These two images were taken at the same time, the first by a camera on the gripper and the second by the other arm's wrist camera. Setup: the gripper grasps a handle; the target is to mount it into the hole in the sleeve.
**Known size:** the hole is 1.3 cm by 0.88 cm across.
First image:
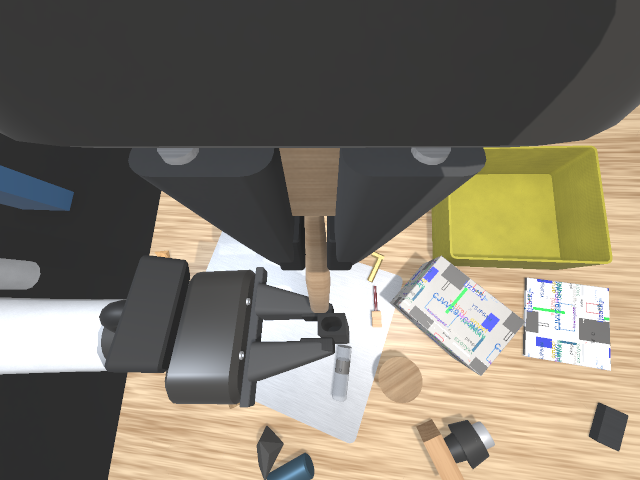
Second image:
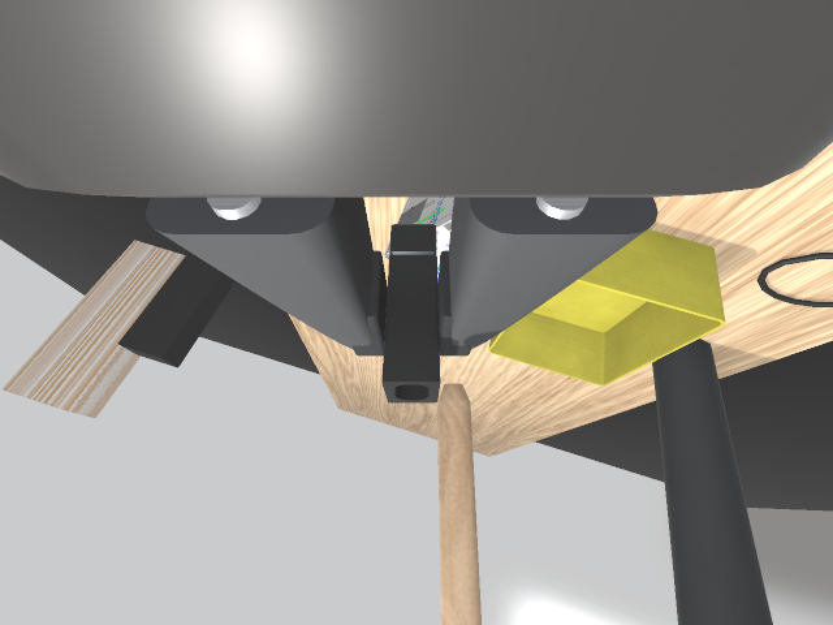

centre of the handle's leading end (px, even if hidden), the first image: (319, 308)
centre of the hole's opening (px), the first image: (331, 323)
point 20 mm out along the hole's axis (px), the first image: (327, 317)
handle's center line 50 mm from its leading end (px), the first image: (318, 283)
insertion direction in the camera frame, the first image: [0.13, 0.44, 0.89]
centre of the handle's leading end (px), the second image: (452, 386)
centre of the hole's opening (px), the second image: (412, 392)
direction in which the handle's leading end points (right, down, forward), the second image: [0.00, -0.93, 0.36]
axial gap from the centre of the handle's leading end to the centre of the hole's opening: 1 mm
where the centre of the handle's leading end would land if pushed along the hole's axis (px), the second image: (452, 383)
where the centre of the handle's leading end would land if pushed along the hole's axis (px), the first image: (320, 309)
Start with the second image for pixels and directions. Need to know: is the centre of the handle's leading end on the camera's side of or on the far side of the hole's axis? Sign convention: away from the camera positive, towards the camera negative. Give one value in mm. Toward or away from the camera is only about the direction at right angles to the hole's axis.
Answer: -7
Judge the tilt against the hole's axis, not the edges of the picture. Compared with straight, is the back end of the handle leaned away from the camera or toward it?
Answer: Away from the camera
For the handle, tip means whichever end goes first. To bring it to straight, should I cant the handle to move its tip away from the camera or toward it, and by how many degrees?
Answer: Tip away from the camera, 8°
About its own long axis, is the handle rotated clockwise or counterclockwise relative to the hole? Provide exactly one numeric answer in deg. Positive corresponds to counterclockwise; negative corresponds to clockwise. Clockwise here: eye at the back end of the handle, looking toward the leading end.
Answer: 0
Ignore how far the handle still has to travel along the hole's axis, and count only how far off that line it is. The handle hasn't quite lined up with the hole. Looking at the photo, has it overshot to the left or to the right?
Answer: It has overshot to the right.
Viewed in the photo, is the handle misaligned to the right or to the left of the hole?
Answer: Right
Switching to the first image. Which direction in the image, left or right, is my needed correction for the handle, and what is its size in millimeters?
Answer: Right, 7 mm
